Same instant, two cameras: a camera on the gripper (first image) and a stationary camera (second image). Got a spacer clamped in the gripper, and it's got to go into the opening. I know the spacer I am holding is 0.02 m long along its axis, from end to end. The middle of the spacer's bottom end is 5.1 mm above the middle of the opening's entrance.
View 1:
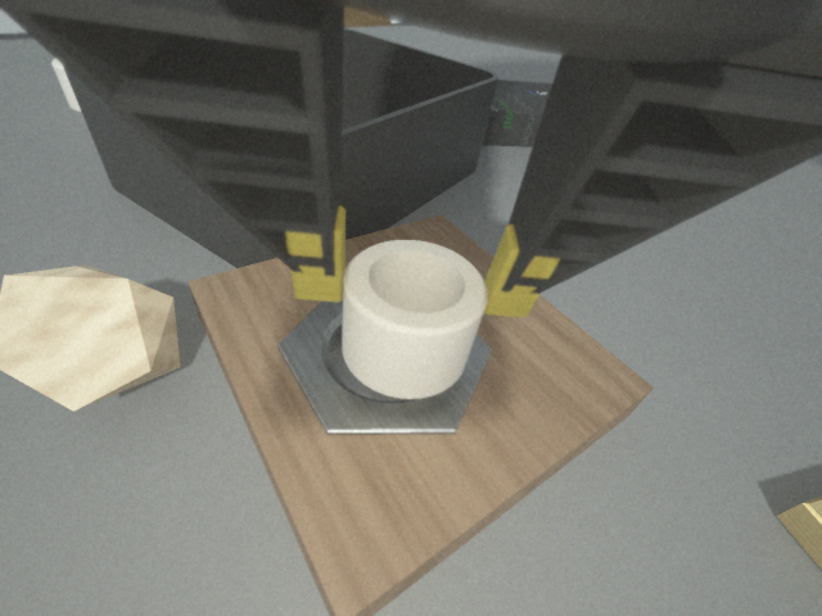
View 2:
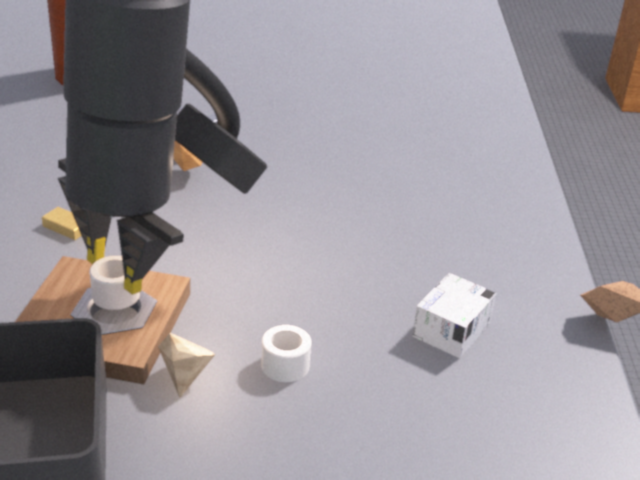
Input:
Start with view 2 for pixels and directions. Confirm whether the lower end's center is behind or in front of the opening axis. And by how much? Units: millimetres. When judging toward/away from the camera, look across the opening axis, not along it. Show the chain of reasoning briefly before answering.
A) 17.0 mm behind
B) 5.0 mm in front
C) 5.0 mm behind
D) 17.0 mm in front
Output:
View 2: lower end at (116, 295), opening at (114, 306)
View 1: lower end at (405, 346), opening at (388, 346)
Let g be the gap along the axis, d the offset away from view 2's camera, and s the offset to the right in view 2
s ≈ 1.6 mm
In view 2 it looks 7.1 mm out along the axis: 0.78 g + 0.62 d = 7.1
In view 1 it looks 0.5 mm out along the axis: 0.66 g - 0.36 d - 0.66 s = 0.5
Solving: g = 5.1 mm, d = 5.0 mm
So: C

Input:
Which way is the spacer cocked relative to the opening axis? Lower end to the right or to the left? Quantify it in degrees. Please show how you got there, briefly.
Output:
Lower end at (116, 295)
10 mm back along its center line: (114, 282)
If it were straight, that would be at (115, 282)
The difference has a component of 0.1 px to the left
At about 1.69 px/mm, that's 0.1 / 1.69 = 0.1 mm
Its top leans asin(0.1 / 10) = 1° that way, so its lower end points to the right
So: right, 1°

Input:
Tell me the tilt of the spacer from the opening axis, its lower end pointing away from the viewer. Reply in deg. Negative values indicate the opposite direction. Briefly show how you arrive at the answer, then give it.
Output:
If it were straight, the spacer would be seen about 52° from end-on
It's seen about 52° from end-on
Its top leans 52 - 52 = 0°
So: 0
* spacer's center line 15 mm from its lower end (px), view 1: (413, 297)
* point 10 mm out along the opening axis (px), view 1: (392, 317)
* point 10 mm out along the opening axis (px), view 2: (113, 294)
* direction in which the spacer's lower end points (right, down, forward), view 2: [-0.05, 0.82, 0.57]
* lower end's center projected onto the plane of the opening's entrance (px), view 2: (116, 301)
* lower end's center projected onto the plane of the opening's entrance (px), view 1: (402, 360)

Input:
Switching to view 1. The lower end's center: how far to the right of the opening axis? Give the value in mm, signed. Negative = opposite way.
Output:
3.8

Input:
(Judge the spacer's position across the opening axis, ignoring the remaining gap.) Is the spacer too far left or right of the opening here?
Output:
right
